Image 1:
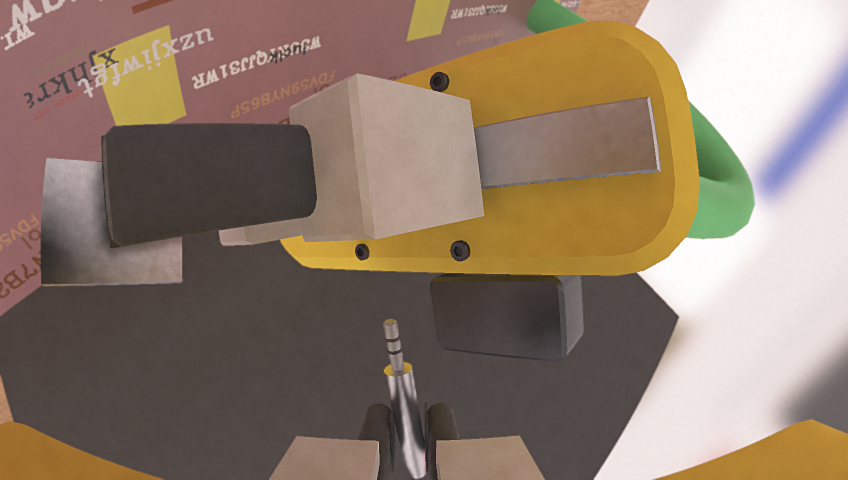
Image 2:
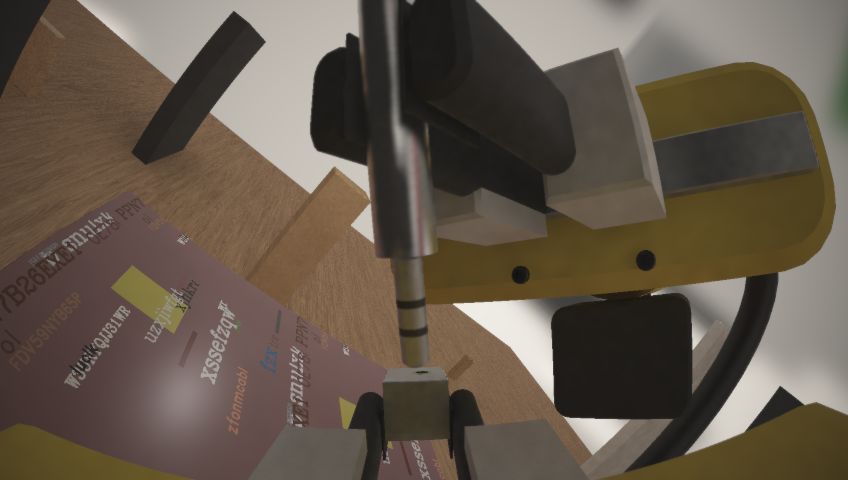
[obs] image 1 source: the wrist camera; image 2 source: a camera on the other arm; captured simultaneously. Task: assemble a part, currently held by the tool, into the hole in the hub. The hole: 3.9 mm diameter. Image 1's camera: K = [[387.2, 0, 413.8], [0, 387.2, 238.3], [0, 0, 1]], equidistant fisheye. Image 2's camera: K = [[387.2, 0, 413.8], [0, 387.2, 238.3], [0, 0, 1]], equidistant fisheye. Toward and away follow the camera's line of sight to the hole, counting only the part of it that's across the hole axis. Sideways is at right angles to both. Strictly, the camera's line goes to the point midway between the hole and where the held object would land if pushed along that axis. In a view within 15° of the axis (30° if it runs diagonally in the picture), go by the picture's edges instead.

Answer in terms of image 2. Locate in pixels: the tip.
(416, 363)
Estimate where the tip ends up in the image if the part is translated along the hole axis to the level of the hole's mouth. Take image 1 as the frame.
(388, 269)
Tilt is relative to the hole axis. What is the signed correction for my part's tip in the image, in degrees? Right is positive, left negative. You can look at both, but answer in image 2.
-3°
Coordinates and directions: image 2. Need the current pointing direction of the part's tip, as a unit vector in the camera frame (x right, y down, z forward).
[0.08, 0.99, 0.09]
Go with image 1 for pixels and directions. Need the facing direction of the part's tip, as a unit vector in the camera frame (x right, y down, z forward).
[-0.14, -0.97, -0.19]
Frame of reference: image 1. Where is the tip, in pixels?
(389, 320)
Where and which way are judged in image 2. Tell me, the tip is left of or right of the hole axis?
left
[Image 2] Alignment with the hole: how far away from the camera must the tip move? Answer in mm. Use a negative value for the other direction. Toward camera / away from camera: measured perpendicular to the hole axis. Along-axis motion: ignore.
+64.8
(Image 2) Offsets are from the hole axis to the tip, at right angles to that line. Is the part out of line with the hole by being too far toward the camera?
Yes
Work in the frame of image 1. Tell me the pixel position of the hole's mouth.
(100, 281)
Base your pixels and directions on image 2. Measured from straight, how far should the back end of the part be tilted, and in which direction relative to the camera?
15°, away from the camera
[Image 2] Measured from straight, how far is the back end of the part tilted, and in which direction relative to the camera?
15°, toward the camera
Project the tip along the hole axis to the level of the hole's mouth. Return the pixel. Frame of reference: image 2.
(419, 457)
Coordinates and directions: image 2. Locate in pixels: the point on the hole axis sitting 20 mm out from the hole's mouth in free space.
(419, 305)
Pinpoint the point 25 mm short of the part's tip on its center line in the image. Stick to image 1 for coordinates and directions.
(404, 402)
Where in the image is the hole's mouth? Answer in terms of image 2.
(421, 372)
